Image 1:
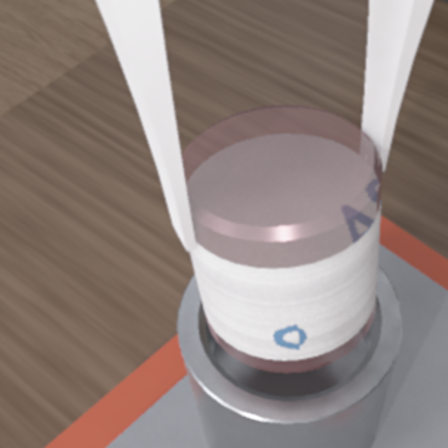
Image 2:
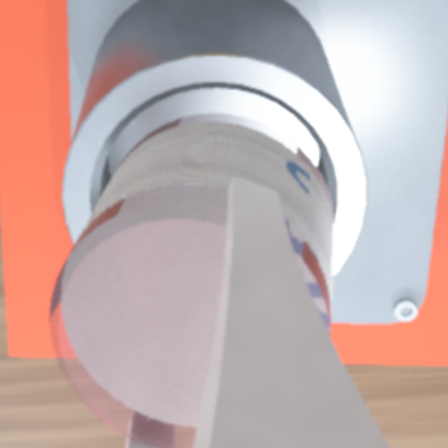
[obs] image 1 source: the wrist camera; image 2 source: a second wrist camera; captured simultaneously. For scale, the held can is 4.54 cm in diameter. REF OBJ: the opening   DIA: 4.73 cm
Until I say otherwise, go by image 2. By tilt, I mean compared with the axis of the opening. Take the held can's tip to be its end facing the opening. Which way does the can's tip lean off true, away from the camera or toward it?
Away
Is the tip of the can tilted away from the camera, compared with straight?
Yes
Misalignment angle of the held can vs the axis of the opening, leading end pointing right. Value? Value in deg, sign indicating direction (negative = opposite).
7
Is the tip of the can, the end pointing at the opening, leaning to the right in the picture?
Yes
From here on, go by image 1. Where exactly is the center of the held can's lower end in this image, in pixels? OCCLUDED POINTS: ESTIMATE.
(291, 304)
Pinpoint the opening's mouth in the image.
(289, 314)
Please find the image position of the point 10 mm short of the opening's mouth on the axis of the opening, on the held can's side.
(289, 295)
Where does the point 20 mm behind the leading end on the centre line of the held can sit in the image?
(286, 254)
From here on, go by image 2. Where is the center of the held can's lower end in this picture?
(219, 218)
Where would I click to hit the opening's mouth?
(214, 200)
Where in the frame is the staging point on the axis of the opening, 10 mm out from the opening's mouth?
(214, 221)
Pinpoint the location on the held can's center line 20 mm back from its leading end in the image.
(208, 260)
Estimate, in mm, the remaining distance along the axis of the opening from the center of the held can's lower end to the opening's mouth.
7.2 mm
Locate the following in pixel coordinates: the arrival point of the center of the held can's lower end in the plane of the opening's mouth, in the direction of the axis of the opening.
(219, 203)
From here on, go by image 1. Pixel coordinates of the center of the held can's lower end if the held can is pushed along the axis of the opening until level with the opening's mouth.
(291, 318)
